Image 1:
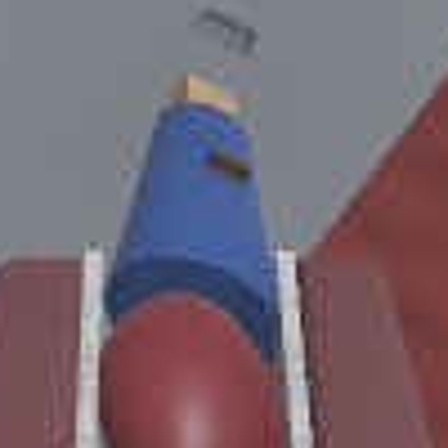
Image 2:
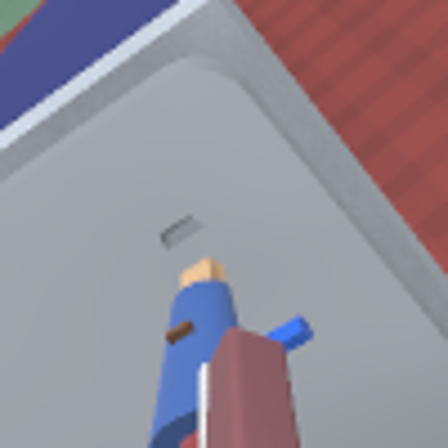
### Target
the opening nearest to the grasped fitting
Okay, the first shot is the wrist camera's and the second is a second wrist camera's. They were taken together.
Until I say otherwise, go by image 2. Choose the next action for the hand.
Swing the grasped fitting's tail end 3.5° to the near side, pivoting on its tip. Move the grasped fitting 2.5 mm left and 2.6 mm to the near side. Then slide it straight in.
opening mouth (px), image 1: [224, 31]
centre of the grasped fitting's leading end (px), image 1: [205, 94]
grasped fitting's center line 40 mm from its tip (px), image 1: [186, 441]
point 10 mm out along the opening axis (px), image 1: [228, 95]
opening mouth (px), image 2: [180, 231]
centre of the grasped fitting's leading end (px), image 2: [200, 270]
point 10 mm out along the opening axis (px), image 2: [178, 280]
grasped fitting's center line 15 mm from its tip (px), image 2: [202, 356]
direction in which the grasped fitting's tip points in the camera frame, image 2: [-0.02, -0.64, 0.77]
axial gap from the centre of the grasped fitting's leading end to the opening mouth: 4.2 mm
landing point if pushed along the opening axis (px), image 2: [200, 250]
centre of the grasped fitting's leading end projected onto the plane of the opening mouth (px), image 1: [204, 67]
